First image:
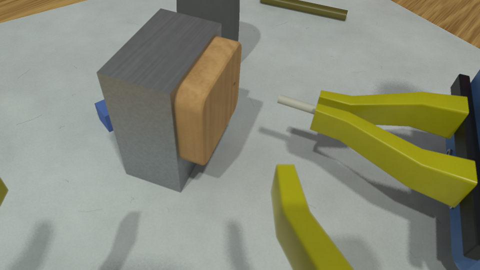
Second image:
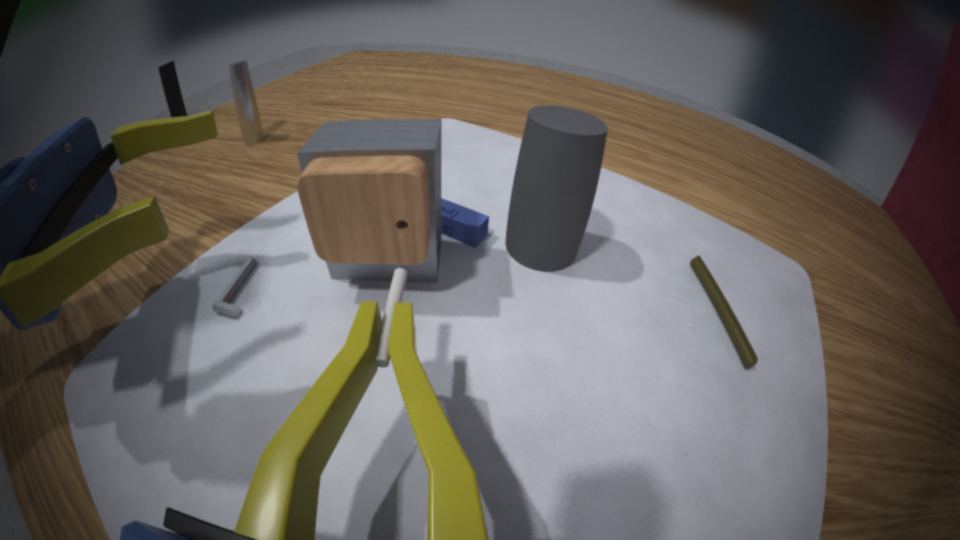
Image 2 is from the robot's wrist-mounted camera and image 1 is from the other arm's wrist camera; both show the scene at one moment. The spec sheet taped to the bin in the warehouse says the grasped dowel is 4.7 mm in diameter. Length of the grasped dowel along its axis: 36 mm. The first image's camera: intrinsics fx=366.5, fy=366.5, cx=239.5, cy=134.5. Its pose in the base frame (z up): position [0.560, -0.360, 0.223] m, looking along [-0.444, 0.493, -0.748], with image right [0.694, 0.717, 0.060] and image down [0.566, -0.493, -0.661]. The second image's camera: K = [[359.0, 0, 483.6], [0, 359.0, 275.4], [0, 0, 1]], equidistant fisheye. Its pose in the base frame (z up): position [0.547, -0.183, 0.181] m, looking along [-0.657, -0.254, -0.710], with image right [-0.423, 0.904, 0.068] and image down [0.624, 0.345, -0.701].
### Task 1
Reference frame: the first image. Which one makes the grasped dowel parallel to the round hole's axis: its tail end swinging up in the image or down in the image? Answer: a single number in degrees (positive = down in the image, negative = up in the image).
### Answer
-2
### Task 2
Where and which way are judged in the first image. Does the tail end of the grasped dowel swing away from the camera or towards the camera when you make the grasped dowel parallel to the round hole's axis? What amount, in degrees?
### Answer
1 deg away
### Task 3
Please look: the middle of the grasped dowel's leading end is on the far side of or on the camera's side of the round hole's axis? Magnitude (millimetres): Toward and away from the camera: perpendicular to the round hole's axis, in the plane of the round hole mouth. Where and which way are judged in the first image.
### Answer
3.8 mm to the far side
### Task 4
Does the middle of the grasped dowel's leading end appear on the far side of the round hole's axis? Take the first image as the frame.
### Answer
Yes
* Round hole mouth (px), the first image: (234, 86)
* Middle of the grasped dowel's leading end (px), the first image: (278, 98)
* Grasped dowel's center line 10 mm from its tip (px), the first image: (297, 104)
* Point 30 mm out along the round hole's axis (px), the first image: (288, 101)
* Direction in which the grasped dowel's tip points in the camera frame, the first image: [-0.93, -0.32, 0.20]
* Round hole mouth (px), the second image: (402, 225)
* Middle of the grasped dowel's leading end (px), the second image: (401, 272)
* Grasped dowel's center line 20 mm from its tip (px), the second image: (390, 318)
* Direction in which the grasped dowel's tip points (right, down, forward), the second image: [0.01, -0.72, 0.70]
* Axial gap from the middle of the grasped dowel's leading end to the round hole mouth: 24.1 mm
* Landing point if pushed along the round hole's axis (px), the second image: (409, 230)
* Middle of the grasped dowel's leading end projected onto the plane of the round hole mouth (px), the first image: (235, 86)
